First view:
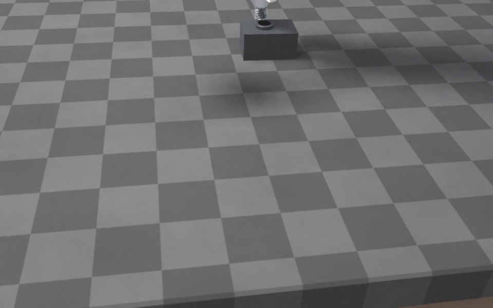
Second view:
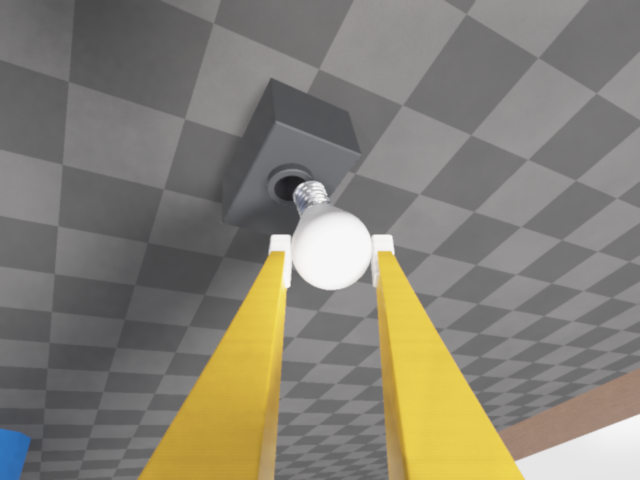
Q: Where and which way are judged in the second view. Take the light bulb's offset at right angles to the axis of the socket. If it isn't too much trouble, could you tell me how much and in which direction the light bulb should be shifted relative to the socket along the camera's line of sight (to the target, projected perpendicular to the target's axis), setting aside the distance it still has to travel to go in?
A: 0.9 mm toward the camera
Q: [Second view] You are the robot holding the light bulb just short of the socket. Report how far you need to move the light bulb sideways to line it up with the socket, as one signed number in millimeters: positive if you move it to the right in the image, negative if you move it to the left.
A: -6.0 mm
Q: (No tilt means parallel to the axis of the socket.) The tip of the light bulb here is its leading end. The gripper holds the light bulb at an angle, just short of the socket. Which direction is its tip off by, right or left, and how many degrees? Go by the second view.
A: Left, 9 degrees
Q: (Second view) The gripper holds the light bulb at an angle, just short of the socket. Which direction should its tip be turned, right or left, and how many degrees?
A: Right, 9 degrees
